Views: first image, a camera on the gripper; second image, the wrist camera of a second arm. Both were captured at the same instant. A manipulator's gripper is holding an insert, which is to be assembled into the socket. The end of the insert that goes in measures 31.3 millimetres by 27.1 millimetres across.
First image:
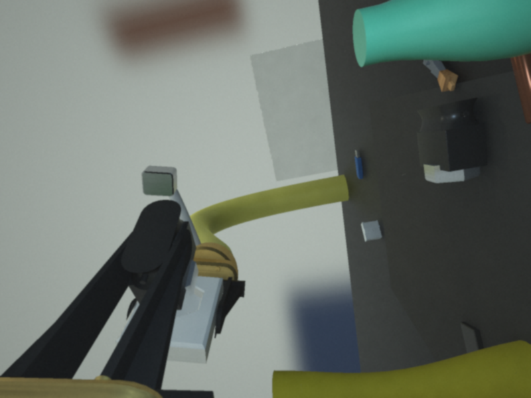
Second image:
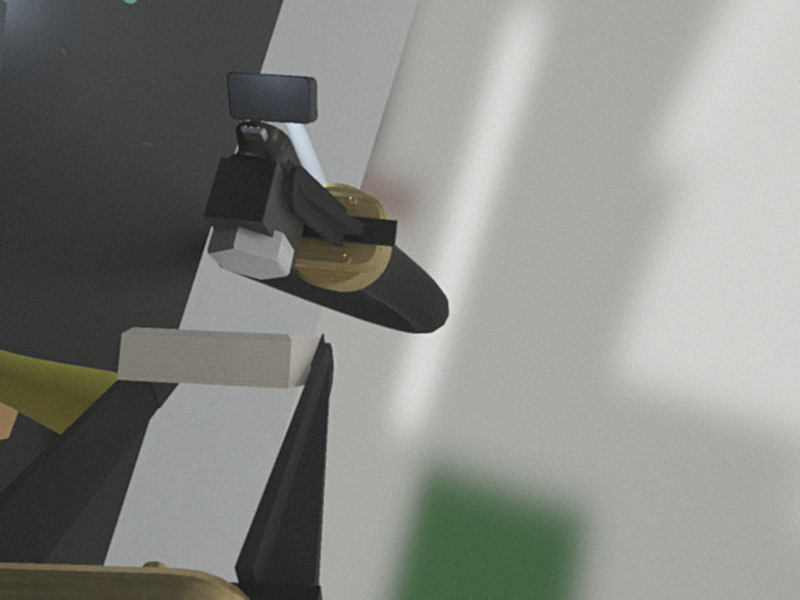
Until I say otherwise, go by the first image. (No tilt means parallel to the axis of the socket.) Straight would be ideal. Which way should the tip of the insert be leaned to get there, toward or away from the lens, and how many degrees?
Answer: Toward the lens, 11°

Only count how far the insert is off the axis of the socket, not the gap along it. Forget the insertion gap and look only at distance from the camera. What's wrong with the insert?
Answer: Too close to the camera.

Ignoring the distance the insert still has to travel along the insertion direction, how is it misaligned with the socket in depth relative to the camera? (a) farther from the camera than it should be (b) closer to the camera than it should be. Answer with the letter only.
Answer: b

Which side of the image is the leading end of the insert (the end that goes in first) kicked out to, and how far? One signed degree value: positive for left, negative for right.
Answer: -8°

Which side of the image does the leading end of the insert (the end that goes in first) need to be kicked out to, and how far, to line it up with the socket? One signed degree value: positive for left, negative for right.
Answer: 8°

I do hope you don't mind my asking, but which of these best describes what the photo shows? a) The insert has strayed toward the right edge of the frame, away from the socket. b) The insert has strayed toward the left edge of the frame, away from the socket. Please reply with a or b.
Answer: b
